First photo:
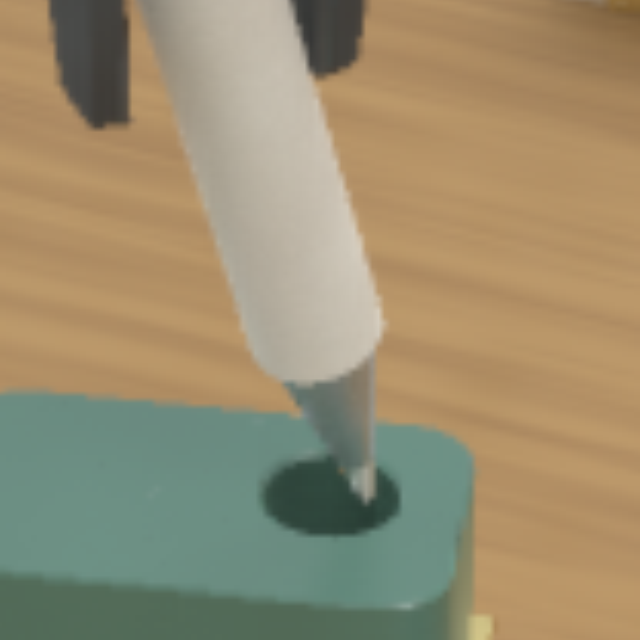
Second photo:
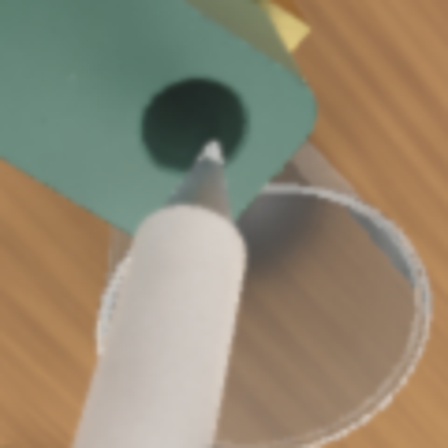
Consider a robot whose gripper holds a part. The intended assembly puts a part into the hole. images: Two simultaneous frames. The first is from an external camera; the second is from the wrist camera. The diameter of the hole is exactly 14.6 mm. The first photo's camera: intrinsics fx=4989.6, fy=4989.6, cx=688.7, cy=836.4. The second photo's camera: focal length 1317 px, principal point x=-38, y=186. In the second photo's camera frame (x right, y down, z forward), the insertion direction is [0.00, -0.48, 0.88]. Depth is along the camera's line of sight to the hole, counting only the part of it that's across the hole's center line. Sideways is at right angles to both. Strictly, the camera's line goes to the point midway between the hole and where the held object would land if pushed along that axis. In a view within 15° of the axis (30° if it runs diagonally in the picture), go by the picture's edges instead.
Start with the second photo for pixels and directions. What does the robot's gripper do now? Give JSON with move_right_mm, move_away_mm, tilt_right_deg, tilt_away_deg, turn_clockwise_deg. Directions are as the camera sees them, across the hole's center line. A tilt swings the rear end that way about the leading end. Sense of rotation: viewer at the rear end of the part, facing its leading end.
{"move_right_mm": -1.7, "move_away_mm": -3.6, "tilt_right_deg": 17, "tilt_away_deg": 1, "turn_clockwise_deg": 0}
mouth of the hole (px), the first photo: x=331, y=492
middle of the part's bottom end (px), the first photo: x=367, y=495
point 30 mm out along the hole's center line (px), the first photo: x=331, y=256
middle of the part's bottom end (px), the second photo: x=213, y=146
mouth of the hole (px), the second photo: x=193, y=128
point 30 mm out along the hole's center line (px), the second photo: x=232, y=239
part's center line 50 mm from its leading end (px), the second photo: x=158, y=382
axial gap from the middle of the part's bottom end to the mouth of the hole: 0 mm
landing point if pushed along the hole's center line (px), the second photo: x=213, y=145
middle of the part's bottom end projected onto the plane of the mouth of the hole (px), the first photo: x=367, y=498
